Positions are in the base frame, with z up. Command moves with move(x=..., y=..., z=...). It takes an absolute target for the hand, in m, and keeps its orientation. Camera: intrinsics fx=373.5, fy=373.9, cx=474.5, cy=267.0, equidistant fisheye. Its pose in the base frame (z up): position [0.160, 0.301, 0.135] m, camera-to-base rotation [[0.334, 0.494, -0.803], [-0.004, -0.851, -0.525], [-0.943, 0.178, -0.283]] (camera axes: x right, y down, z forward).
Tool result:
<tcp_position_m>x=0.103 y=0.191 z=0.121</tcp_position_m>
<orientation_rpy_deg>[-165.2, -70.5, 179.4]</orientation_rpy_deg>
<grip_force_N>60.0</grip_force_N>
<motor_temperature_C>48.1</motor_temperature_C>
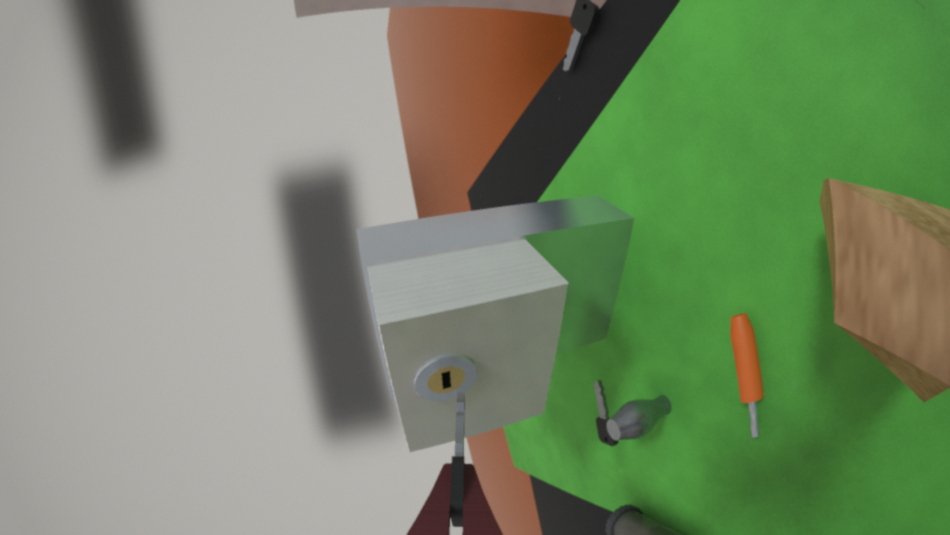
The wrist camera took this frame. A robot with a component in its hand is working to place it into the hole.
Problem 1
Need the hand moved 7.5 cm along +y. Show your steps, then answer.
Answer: Now at x=0.103 y=0.191 z=0.121
Move by x=0.000 y=0.075 z=0.000
x: 0.103 + 0.000 = 0.103
y: 0.191 + 0.075 = 0.266
z: 0.121 + 0.000 = 0.121
Answer: move(x=0.103, y=0.266, z=0.121)
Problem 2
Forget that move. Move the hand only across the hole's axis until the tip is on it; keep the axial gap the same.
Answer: move(x=0.103, y=0.192, z=0.124)
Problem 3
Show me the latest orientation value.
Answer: [-165.2, -70.5, 179.4]
